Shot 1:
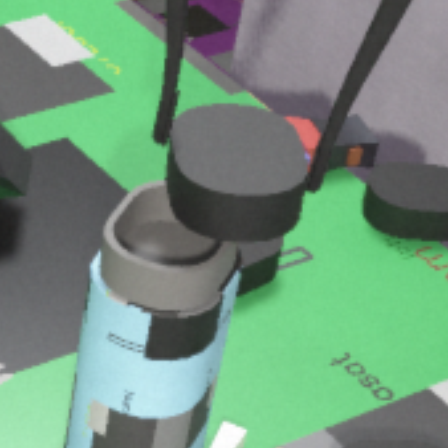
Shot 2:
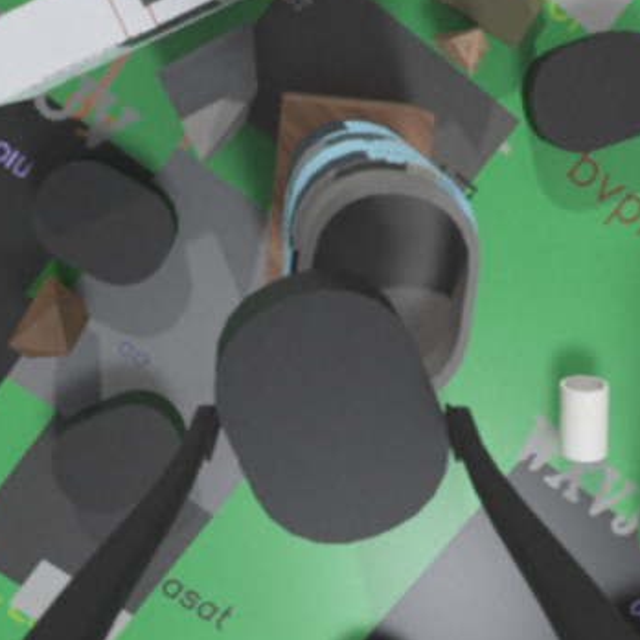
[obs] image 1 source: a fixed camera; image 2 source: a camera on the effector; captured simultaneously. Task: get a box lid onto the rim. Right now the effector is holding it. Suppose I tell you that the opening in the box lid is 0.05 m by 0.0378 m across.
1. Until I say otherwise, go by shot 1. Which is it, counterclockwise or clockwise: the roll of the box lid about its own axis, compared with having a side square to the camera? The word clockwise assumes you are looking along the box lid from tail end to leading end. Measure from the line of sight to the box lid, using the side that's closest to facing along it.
Counterclockwise

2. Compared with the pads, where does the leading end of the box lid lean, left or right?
Right

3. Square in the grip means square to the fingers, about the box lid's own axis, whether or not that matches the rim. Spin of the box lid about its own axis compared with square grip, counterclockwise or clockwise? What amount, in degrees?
Counterclockwise, 22 degrees

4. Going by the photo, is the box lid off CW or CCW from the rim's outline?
It's off 28° CCW.

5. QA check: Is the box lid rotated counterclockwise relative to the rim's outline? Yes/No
Yes

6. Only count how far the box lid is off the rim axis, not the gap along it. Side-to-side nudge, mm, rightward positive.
-15.6 mm

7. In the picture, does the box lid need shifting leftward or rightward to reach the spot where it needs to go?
It needs shifting leftward.

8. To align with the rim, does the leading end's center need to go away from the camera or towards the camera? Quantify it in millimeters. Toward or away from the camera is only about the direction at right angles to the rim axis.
Towards, 16.9 mm

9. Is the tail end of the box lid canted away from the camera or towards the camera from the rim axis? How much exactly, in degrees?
Away, 1 degree

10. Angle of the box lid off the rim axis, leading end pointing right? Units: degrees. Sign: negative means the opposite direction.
3

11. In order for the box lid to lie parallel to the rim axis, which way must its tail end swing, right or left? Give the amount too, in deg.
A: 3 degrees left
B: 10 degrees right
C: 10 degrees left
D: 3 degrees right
D
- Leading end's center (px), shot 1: (231, 195)
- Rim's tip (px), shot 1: (174, 225)
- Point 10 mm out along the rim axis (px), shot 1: (179, 197)
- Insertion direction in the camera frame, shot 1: [-0.10, 0.72, 0.69]
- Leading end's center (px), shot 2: (326, 389)
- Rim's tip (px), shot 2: (387, 296)
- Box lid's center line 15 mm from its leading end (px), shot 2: (333, 418)
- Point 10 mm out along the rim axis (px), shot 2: (392, 310)
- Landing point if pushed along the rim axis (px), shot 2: (325, 384)
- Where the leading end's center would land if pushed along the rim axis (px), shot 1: (230, 203)
